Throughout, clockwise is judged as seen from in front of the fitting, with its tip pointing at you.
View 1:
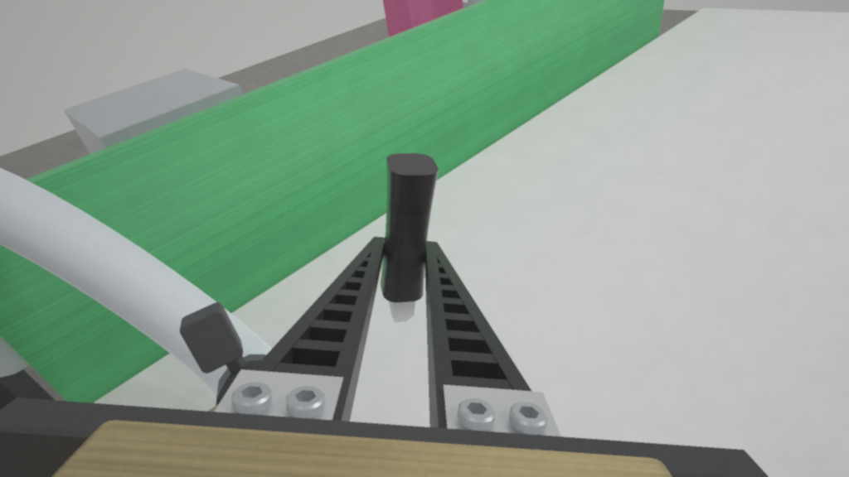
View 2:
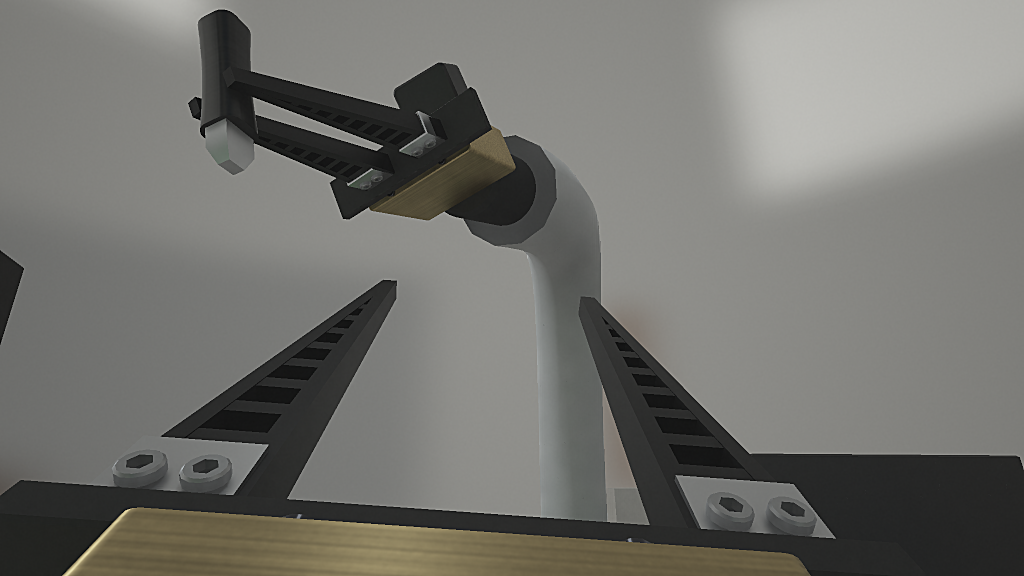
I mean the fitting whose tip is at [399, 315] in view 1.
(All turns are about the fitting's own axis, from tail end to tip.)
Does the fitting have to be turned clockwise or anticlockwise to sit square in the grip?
anticlockwise

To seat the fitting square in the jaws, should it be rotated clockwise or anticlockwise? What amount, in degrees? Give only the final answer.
anticlockwise, 13°
